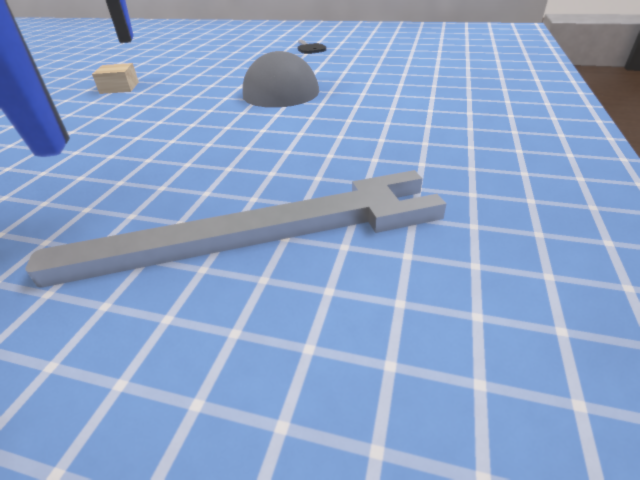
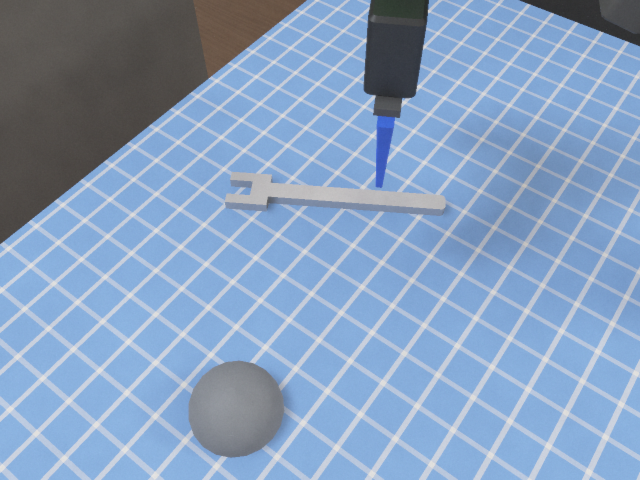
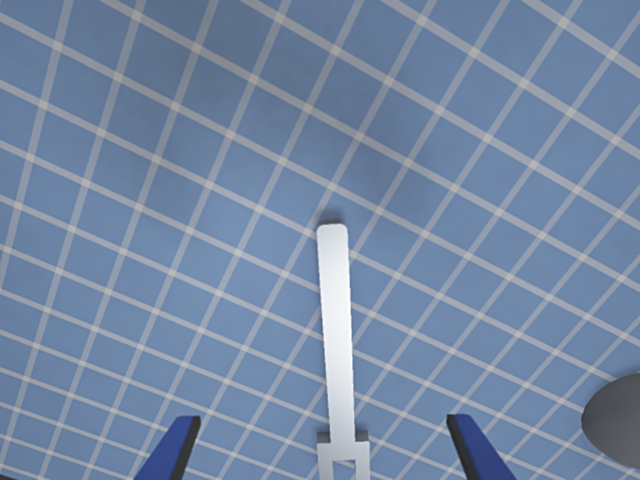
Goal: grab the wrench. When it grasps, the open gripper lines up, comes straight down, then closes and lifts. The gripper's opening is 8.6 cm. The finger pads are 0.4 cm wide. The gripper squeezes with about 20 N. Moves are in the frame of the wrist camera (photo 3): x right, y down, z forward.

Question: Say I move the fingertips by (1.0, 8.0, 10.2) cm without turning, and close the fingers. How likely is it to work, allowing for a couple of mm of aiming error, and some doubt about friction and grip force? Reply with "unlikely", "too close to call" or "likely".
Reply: likely

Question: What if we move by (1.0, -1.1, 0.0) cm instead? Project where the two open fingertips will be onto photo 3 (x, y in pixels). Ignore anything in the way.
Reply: (229, 388) and (474, 387)

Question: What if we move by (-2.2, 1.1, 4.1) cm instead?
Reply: (180, 403) and (368, 401)
